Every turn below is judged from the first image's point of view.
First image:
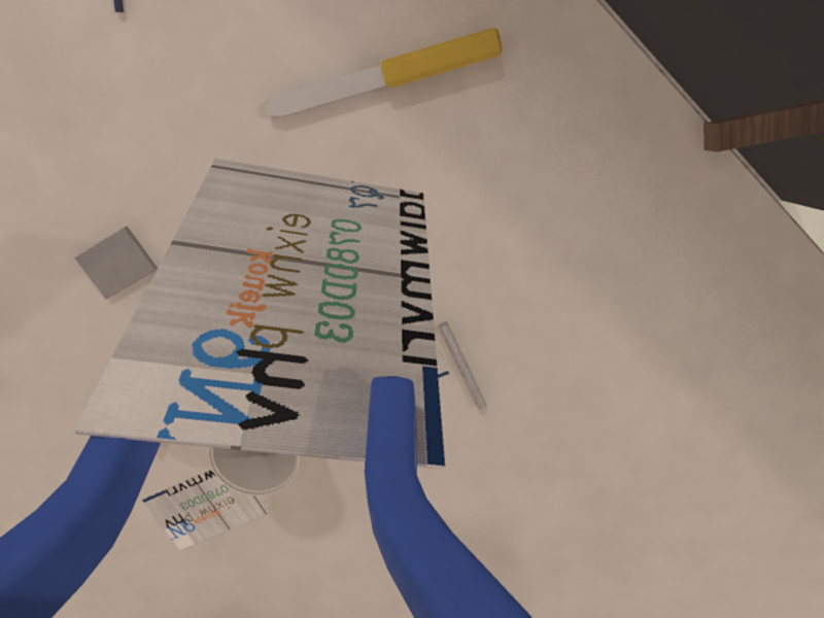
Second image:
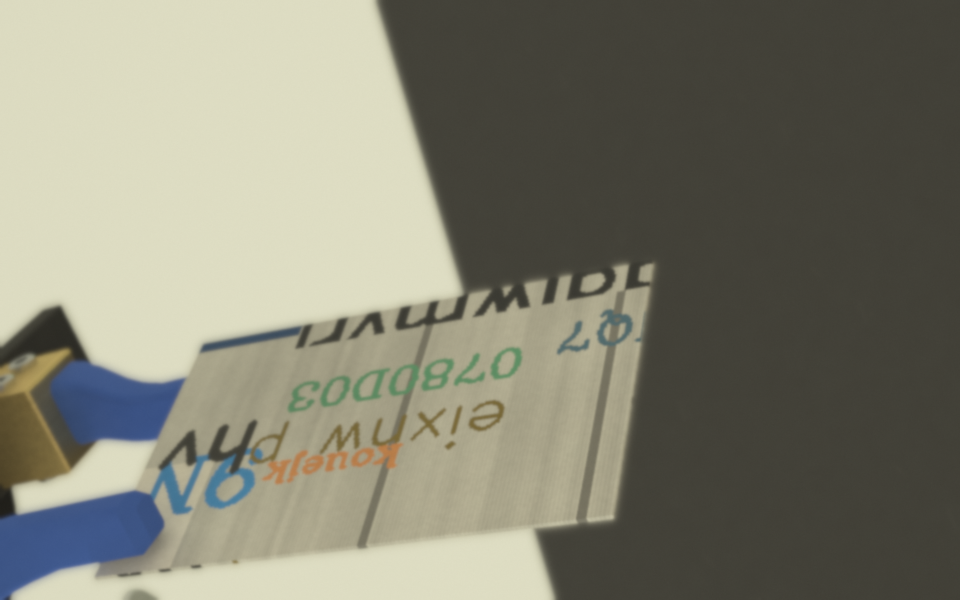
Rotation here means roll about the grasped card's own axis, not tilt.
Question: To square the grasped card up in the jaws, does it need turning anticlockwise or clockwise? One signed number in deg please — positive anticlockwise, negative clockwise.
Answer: 14.9
